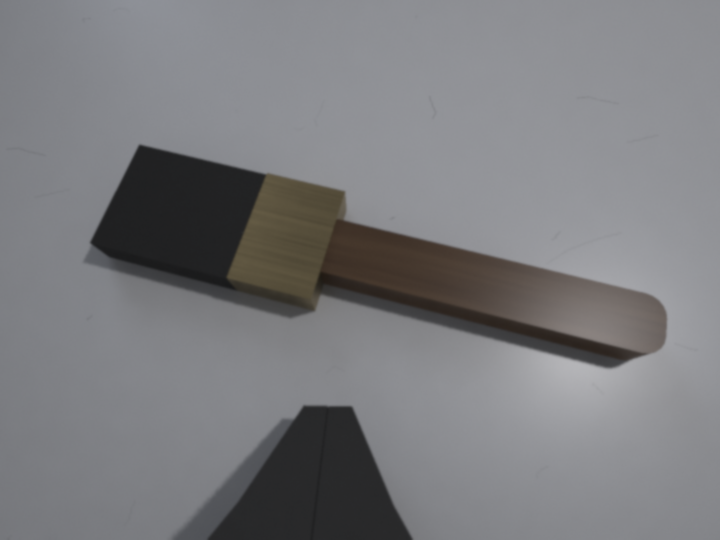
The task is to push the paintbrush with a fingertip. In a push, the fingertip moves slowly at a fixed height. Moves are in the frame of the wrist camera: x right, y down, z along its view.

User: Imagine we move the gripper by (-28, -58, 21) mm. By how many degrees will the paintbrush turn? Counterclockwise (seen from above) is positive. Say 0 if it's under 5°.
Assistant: -15
